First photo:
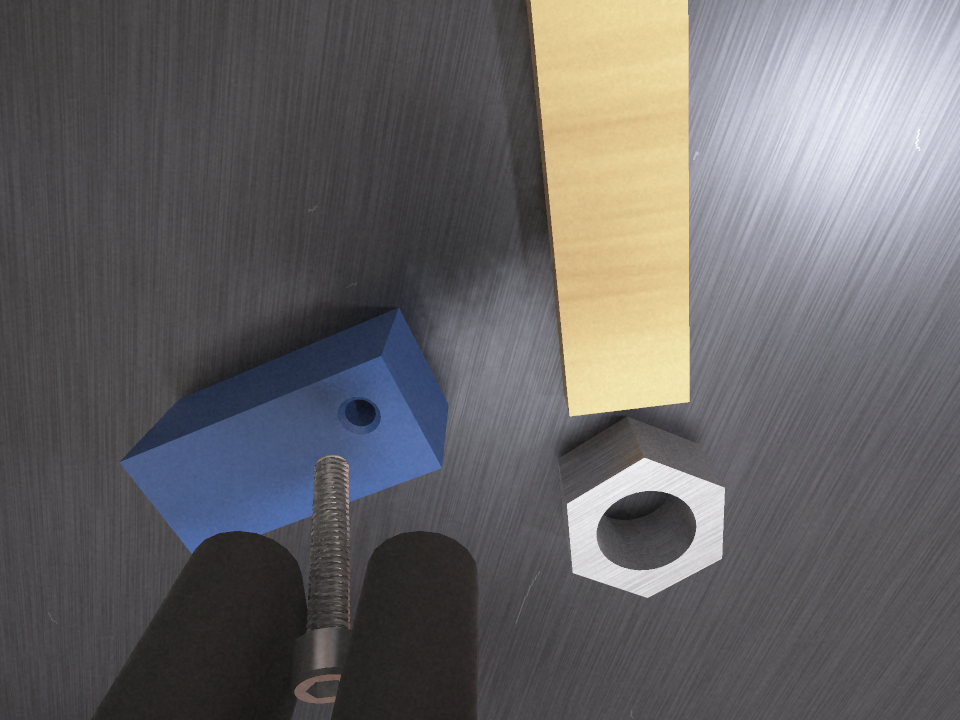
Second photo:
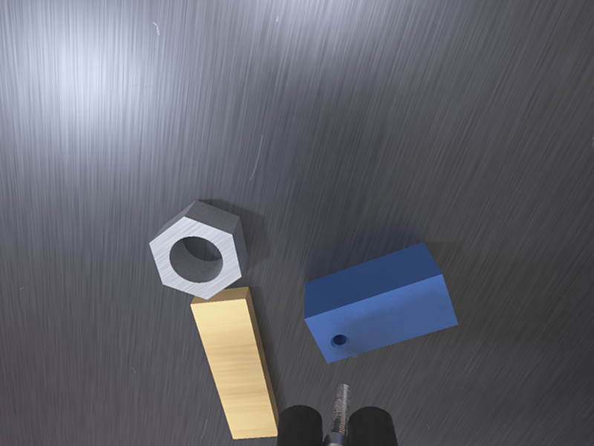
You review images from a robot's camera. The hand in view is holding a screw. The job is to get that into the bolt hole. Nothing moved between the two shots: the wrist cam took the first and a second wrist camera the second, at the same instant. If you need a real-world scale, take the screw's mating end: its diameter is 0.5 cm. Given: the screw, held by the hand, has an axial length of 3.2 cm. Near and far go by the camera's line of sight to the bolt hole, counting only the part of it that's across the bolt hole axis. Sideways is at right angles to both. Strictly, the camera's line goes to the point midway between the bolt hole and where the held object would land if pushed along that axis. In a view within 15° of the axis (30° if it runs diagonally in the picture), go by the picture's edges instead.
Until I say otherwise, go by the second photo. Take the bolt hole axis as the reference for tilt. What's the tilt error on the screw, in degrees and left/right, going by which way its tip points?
8° right

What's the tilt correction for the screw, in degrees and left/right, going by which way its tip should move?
8° left

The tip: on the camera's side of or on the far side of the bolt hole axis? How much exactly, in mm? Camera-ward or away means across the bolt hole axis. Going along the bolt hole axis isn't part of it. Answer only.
3.3 mm to the far side

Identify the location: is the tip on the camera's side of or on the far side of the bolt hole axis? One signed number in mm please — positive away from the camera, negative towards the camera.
3.3

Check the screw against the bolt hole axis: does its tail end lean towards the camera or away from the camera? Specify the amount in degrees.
17° towards

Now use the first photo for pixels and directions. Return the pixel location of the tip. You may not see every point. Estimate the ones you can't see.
(331, 465)

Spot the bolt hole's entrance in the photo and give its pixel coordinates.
(359, 415)

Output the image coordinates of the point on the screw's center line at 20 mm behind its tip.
(329, 590)

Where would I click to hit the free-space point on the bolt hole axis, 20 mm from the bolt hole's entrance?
(335, 482)

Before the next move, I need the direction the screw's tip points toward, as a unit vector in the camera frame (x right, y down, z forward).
[-0.17, -0.63, 0.75]

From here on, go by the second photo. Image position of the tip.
(343, 389)

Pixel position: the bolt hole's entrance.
(340, 341)

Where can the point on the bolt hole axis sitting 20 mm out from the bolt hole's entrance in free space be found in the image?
(344, 381)

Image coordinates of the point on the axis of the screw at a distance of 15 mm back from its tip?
(340, 417)

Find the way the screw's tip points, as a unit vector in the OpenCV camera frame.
[0.19, -0.16, 0.97]

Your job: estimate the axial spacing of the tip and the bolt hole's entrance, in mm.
20.5

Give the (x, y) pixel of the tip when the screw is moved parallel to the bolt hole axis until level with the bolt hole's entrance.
(339, 348)

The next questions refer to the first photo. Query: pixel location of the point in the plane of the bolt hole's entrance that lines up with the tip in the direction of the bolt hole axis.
(357, 399)

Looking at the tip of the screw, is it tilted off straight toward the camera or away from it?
Toward

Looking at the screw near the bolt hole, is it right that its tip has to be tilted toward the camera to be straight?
No
